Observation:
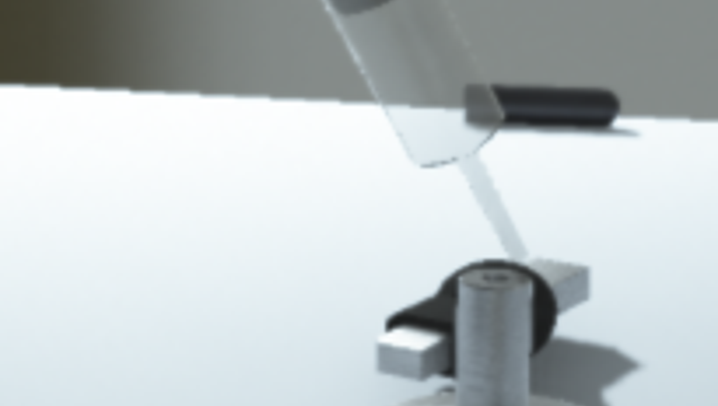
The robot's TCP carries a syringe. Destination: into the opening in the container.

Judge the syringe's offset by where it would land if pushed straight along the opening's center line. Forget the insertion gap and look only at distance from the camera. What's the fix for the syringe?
Move it toward the camera.

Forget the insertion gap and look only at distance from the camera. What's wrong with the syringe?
Too far from the camera.

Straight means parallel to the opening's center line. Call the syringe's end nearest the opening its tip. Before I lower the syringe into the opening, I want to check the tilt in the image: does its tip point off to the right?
Yes

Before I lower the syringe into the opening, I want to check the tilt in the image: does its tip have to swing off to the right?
No

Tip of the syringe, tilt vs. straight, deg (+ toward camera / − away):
-18°

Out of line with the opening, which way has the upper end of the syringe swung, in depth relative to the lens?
Toward the lens
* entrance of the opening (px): (495, 278)
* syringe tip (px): (519, 257)
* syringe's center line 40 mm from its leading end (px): (408, 45)
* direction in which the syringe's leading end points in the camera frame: [0.44, 0.80, 0.41]
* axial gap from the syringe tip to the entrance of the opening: 1.5 mm
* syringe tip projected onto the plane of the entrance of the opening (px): (519, 266)
